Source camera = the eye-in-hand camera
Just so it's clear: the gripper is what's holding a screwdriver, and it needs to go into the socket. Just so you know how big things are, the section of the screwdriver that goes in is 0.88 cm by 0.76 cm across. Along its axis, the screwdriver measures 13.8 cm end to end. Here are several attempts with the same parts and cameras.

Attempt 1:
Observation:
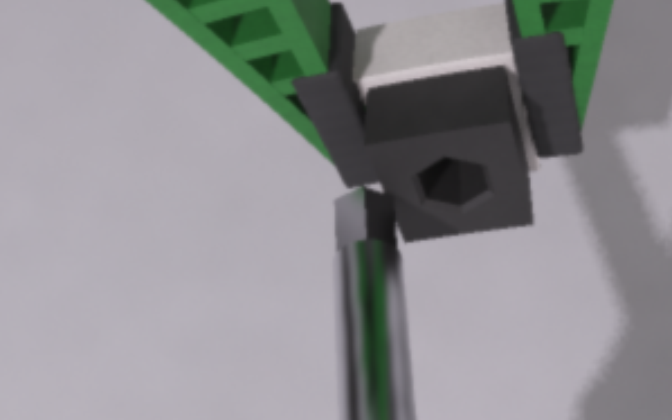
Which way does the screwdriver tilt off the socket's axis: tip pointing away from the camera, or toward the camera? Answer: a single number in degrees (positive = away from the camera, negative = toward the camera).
0.8

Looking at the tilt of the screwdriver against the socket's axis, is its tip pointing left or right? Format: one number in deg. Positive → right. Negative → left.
-4.1

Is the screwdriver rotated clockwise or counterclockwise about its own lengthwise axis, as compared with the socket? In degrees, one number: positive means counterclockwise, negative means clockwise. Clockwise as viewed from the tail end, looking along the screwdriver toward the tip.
-14.3
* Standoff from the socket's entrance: 0.4 mm

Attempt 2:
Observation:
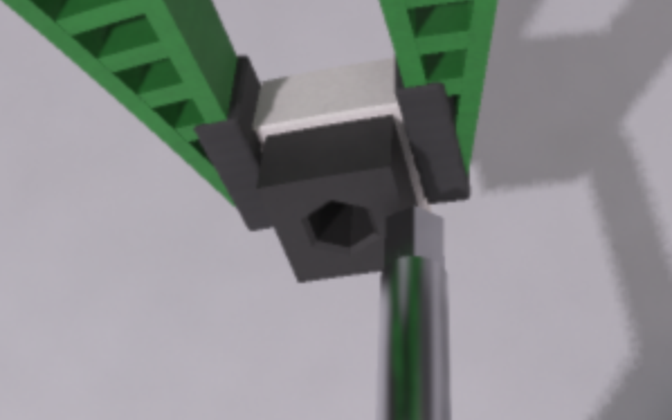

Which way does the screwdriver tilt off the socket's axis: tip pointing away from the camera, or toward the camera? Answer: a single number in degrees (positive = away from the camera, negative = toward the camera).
-0.2

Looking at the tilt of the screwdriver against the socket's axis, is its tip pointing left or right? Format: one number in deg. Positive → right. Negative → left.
-0.6

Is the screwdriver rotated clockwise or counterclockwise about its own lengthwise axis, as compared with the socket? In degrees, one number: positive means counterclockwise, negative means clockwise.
-11.3
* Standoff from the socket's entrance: 0.8 mm

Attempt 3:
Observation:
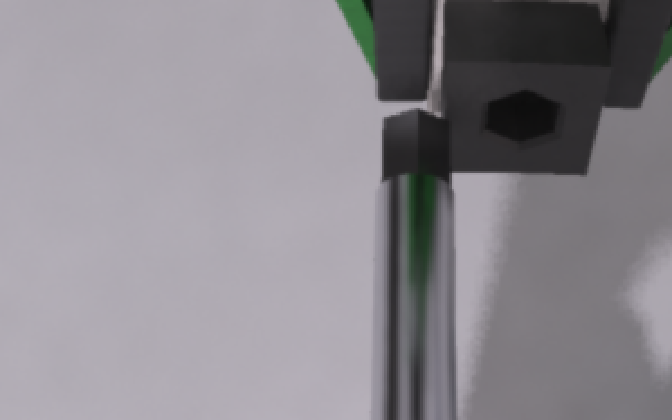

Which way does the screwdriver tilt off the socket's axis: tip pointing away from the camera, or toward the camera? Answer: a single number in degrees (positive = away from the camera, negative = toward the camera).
-5.4

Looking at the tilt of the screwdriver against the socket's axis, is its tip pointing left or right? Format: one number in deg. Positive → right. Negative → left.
1.8

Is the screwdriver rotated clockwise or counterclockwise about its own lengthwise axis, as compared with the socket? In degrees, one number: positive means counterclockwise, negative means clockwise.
-3.8
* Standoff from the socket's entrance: 0.5 mm

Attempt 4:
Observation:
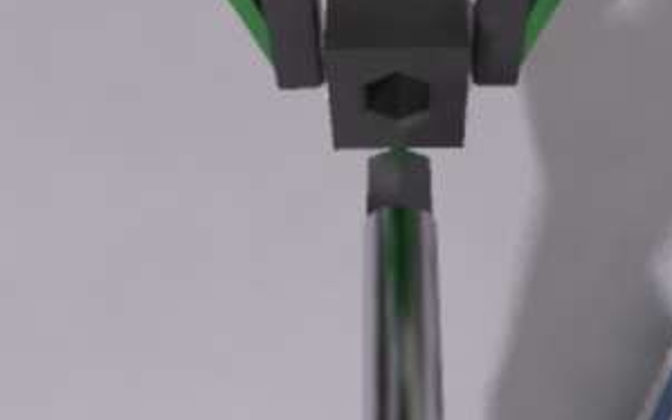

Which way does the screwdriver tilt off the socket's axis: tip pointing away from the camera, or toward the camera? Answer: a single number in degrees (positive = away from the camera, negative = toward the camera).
0.0

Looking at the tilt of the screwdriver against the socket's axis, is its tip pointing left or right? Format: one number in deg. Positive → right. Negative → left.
0.0

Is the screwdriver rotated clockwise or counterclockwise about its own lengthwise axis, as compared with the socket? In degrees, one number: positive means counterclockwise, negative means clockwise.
0.0
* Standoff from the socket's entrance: 11.8 mm

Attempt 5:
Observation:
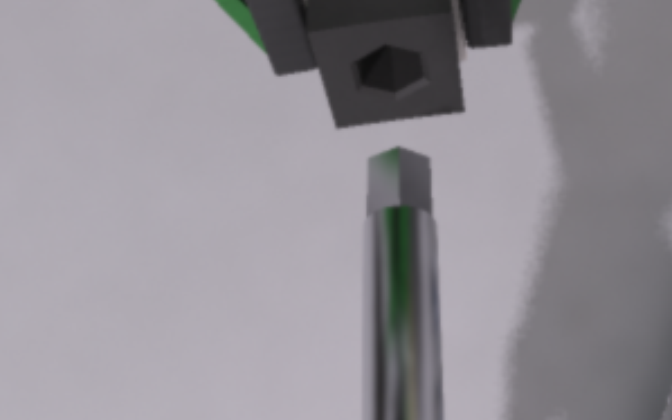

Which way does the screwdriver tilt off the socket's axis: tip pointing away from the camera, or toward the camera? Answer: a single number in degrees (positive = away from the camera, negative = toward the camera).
1.6

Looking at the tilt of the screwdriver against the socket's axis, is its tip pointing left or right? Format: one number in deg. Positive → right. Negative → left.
3.1

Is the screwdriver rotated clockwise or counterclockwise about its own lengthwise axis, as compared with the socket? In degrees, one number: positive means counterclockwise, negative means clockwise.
-6.9
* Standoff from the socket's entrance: 15.0 mm

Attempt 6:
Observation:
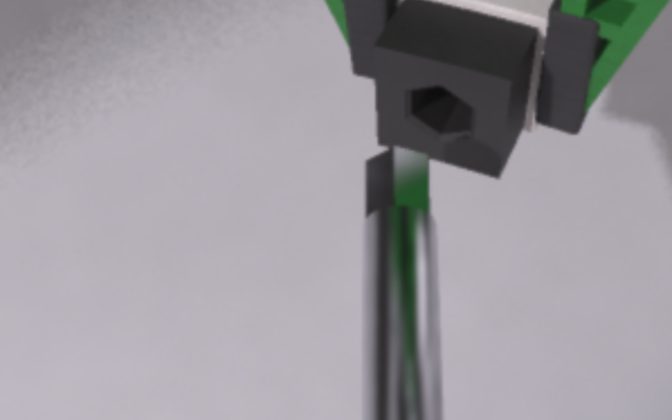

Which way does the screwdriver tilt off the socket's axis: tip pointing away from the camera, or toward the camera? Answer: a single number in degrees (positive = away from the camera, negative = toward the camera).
6.8

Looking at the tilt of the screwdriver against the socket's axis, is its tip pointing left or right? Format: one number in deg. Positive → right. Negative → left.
-20.8

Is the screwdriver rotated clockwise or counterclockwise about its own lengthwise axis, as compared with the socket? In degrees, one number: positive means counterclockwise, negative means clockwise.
6.7
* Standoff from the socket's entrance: 11.8 mm

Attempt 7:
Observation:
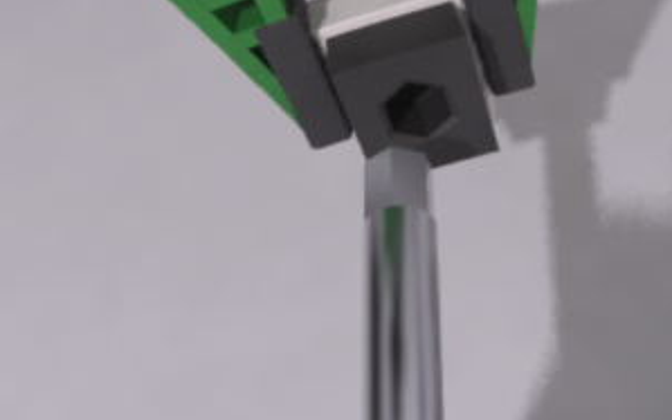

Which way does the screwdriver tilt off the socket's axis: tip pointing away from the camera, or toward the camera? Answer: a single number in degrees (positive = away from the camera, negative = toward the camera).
-14.1

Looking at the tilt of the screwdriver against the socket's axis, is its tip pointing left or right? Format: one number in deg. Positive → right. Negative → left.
8.2

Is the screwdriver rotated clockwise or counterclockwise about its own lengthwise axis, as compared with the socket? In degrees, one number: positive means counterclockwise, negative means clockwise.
-3.6
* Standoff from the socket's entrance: 12.1 mm

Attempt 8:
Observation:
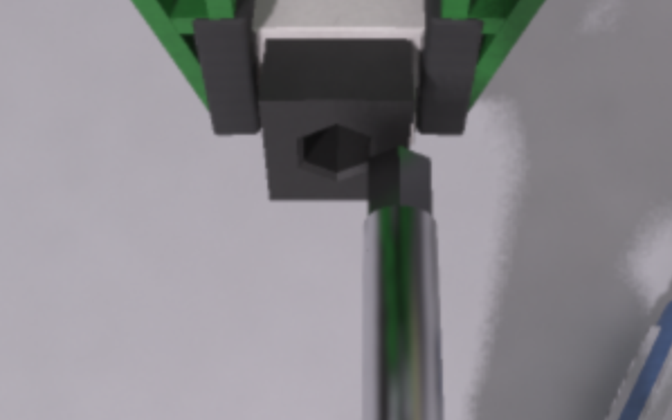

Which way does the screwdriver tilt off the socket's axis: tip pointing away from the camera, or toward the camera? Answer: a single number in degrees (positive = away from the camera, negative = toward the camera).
0.0

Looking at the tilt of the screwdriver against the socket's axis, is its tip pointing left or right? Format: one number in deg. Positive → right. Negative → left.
0.0

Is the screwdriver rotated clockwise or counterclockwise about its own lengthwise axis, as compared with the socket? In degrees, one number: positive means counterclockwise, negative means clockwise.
2.2
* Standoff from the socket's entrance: 1.8 mm
